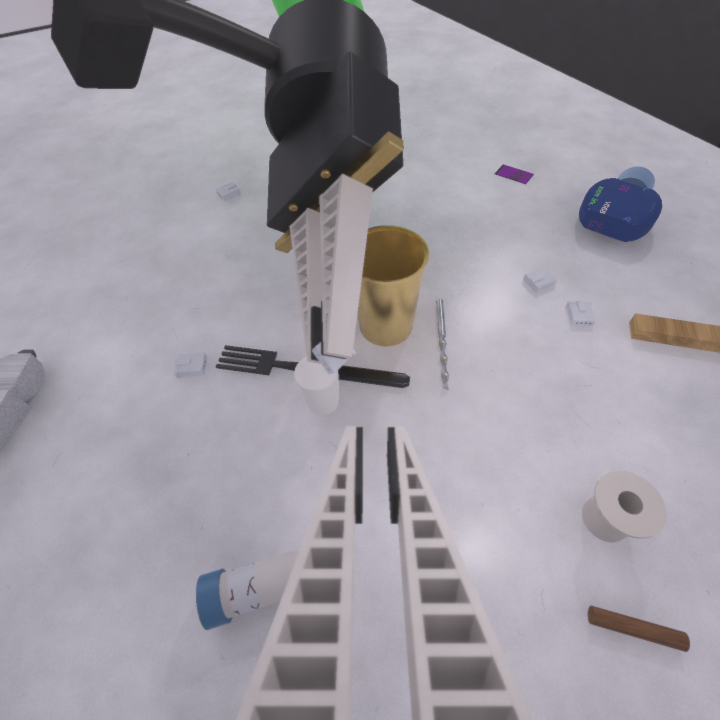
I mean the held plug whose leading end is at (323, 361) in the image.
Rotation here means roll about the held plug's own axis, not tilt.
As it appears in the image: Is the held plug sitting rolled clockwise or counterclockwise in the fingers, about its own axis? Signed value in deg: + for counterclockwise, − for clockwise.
-4

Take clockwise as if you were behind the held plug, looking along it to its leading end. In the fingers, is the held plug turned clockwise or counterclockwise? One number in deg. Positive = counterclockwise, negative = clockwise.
4
